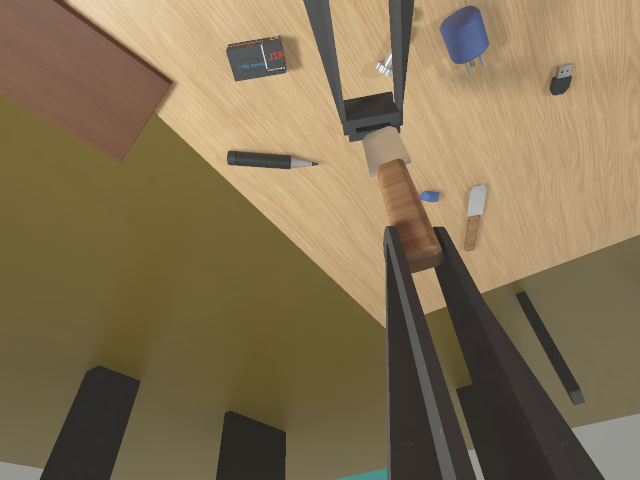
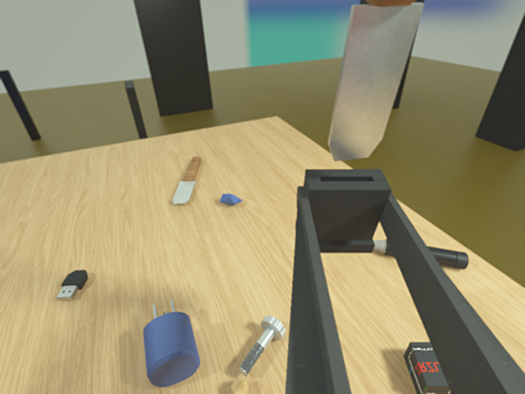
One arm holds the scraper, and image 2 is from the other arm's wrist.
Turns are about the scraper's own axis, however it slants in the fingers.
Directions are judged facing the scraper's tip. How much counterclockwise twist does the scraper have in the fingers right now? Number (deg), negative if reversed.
-24
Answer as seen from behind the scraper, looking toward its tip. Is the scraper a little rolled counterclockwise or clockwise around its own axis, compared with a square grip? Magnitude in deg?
Counterclockwise, 24°
